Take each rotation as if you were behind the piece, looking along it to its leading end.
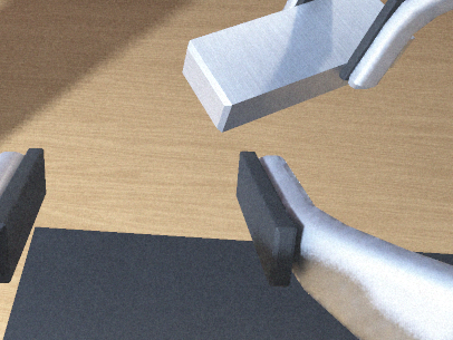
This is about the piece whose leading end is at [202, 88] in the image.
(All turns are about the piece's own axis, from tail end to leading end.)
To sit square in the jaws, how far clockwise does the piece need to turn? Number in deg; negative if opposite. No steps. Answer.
12
